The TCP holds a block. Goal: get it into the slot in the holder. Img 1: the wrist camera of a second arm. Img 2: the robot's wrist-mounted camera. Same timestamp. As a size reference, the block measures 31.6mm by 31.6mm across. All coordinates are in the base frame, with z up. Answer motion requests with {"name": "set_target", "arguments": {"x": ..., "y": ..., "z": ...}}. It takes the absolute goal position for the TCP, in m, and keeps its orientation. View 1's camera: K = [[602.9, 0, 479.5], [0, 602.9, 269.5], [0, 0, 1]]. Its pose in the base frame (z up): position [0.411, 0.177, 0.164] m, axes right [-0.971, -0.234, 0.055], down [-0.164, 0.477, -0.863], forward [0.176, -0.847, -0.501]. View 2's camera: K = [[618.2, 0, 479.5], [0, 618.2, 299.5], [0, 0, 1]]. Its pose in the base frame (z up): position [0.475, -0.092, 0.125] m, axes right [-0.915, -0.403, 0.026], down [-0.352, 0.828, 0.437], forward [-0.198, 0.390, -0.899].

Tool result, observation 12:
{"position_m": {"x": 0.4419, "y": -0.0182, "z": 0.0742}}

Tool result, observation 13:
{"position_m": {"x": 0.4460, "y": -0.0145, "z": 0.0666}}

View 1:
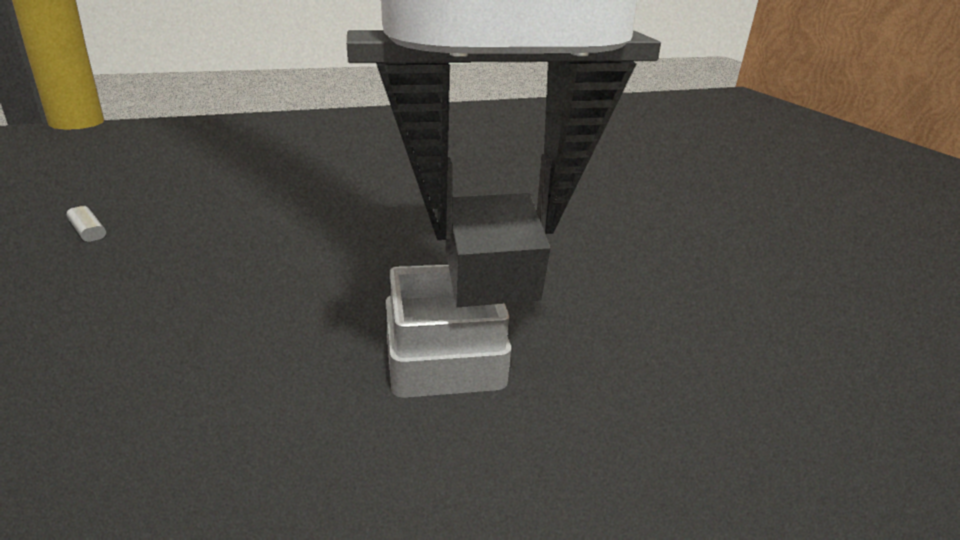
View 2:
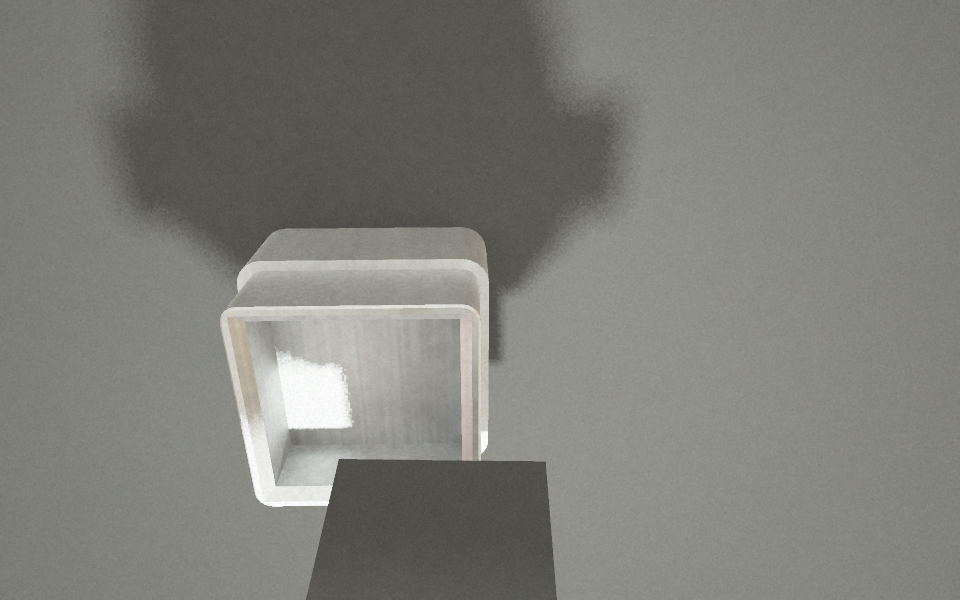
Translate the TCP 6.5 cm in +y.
{"name": "set_target", "arguments": {"x": 0.4460, "y": 0.0505, "z": 0.0666}}

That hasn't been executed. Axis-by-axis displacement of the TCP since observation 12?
{"x": 0.0041, "y": 0.0037, "z": -0.0076}

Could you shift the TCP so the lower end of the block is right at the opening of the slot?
{"name": "set_target", "arguments": {"x": 0.4647, "y": -0.0186, "z": 0.0529}}
